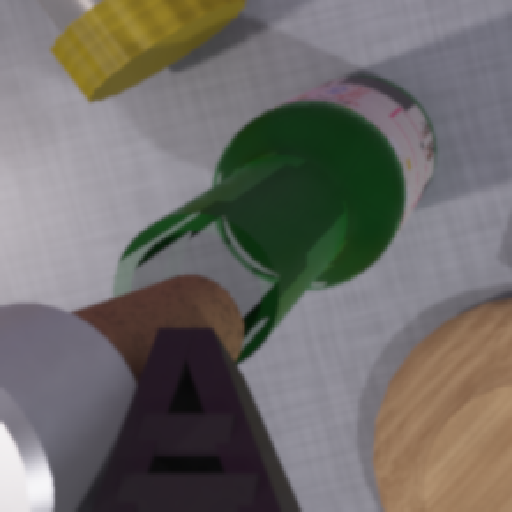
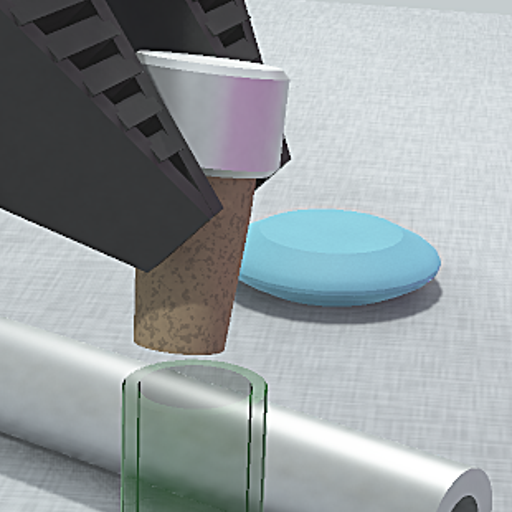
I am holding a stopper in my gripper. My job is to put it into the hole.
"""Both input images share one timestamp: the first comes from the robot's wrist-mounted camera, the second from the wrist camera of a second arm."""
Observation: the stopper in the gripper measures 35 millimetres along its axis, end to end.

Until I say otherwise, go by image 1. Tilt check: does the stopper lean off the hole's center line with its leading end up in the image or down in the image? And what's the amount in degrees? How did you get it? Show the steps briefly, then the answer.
Leading end at (194, 327)
20 mm back along its center line: (65, 403)
If it were straight, that would be at (108, 408)
The difference has a component of 3.2 px up in the image
At about 11.41 px/mm, that's 3.2 / 11.41 = 0.3 mm
Its tail end leans asin(0.3 / 20) = 1° that way, so its leading end points down in the image
Answer: Down, 1°
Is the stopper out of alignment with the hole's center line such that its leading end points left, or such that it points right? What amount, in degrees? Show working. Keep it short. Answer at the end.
Leading end at (194, 327)
20 mm back along its center line: (65, 403)
If it were straight, that would be at (108, 408)
The difference has a component of 45.5 px left
At about 11.88 px/mm, that's 45.5 / 11.88 = 3.8 mm
Its tail end leans asin(3.8 / 20) = 11° that way, so its leading end points right
Answer: Right, 11°
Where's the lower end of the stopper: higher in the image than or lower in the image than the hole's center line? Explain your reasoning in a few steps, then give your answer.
Leading end at (194, 327), hole at (196, 294)
Gap along the axis ≈ 6.0 mm
Pushed straight in, it lands at (213, 308)
Its miss has a component of 13.7 px down in the image
Scale that way ≈ 8.9 px/mm
Offset = 13.7 / 8.9 = 1.5 mm
Answer: Lower
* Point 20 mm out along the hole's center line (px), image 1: (116, 364)
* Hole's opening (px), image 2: (195, 386)
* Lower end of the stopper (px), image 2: (179, 345)
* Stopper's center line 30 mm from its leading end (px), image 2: (205, 103)
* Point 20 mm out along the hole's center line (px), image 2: (199, 234)
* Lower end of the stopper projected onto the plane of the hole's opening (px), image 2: (178, 389)
